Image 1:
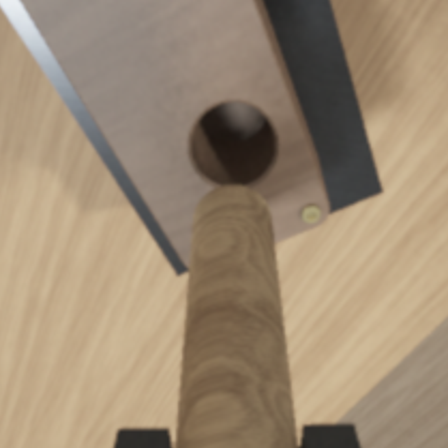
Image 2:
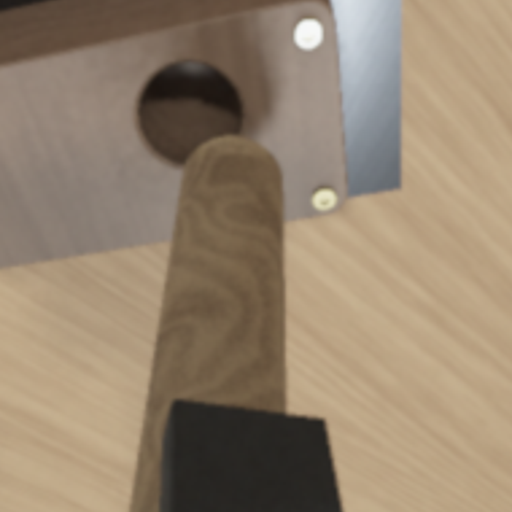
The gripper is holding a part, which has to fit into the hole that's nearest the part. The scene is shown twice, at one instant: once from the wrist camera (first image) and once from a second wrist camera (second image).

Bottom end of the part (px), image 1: (232, 223)
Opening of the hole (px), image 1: (233, 148)
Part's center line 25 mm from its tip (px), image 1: (233, 281)
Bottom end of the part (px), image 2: (232, 185)
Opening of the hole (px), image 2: (190, 119)
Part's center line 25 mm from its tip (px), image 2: (226, 264)
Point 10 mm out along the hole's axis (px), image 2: (188, 143)
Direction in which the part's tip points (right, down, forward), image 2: [0.05, -0.77, 0.64]
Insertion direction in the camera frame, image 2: [0.02, -0.77, 0.64]
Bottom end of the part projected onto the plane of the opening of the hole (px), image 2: (232, 131)
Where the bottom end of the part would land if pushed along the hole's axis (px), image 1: (231, 182)

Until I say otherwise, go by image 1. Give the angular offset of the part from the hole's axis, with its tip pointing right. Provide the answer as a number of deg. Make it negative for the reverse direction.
0

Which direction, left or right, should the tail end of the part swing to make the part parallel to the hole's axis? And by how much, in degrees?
0°

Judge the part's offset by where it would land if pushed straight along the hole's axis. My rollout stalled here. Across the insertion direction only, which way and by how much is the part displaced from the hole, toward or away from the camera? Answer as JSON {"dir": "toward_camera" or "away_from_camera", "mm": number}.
{"dir": "away_from_camera", "mm": 9.2}

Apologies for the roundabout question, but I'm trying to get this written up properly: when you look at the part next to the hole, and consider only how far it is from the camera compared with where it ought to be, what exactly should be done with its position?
Move it closer to the camera

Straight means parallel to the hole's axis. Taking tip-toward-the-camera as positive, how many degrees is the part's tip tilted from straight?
-2 degrees

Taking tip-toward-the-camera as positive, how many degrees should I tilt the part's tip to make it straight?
2 degrees

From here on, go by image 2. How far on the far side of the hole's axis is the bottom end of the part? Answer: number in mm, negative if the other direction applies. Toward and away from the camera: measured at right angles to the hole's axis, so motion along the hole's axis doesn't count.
2.2

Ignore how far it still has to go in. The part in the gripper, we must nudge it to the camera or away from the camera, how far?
To the camera, 2.2 mm.
